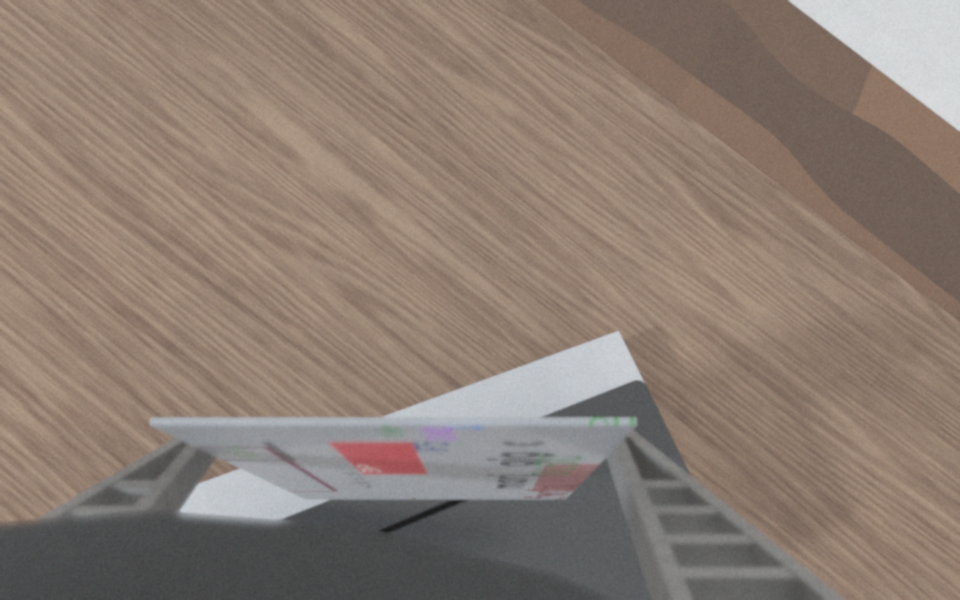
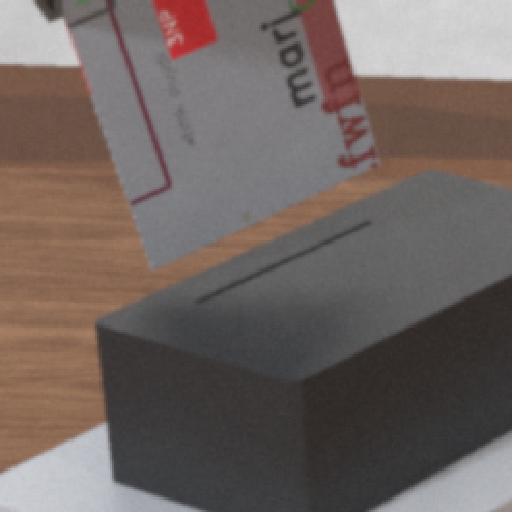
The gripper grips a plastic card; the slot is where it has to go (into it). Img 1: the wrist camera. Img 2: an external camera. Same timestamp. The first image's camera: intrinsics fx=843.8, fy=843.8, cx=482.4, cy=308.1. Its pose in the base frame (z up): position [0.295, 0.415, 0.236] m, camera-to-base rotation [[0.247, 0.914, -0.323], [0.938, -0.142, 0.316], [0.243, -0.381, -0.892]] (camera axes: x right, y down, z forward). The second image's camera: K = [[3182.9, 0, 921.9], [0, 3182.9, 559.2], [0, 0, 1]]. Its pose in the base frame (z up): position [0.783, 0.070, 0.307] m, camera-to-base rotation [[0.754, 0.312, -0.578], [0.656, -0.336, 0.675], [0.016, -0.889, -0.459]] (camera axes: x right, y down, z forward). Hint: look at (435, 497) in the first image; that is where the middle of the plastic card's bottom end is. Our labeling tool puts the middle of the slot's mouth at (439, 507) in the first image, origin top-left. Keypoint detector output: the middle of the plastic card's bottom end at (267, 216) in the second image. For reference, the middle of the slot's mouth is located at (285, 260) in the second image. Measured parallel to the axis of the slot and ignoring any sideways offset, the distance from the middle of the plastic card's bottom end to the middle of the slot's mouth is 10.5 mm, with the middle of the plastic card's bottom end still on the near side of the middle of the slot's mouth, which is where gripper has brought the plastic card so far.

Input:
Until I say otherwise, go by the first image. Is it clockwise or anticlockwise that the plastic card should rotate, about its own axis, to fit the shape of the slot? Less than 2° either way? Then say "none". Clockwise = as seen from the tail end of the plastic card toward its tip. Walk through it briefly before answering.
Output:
Across its tip, its midline runs from (311, 497) to (558, 497)
Matched to the slot, that would run from (319, 548) to (547, 447)
So it's rolled about 24° clockwise
Answer: anticlockwise
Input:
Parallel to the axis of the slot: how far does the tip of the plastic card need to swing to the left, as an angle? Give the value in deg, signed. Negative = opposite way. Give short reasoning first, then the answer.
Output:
Tip at (435, 497)
50 mm back along its center line: (417, 464)
If it were straight, that would be at (497, 438)
The difference has a component of 77.3 px to the left
At about 6.39 px/mm, that's 77.3 / 6.39 = 12.1 mm
Its tail end leans asin(12.1 / 50) = 14° that way, so its tip points to the right
Answer: 14
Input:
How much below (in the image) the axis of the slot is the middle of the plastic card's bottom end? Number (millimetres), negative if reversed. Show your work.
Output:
Tip at (435, 497), slot at (439, 507)
Gap along the axis ≈ 10.5 mm
Pushed straight in, it lands at (425, 505)
Its miss has a component of 1.4 px toward the top of the picture
Scale that way ≈ 4.62 px/mm
Offset = 1.4 / 4.62 = 0.3 mm
Answer: -0.3
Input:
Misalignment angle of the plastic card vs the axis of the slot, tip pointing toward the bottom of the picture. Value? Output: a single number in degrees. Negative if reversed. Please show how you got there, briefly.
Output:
Tip at (435, 497)
50 mm back along its center line: (417, 464)
If it were straight, that would be at (497, 438)
The difference has a component of 28.2 px toward the bottom of the picture
At about 6.44 px/mm, that's 28.2 / 6.44 = 4.4 mm
Its tail end leans asin(4.4 / 50) = 5° that way, so its tip points toward the top of the picture
Answer: -5
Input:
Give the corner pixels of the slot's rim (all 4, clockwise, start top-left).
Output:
(325, 552), (541, 462), (543, 467), (327, 558)
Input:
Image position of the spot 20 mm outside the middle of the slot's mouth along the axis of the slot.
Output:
(459, 490)
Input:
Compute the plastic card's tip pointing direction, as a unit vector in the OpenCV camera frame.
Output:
[0.00, 0.31, 0.95]
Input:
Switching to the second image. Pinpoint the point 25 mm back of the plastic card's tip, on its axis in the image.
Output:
(235, 114)
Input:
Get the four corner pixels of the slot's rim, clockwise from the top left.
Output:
(197, 299), (364, 222), (369, 223), (202, 301)
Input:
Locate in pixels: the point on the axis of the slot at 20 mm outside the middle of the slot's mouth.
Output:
(278, 171)
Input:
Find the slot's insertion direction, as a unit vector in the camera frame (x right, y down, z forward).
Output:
[-0.02, 0.89, 0.46]
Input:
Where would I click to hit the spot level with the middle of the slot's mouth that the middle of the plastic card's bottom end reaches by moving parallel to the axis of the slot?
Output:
(271, 263)
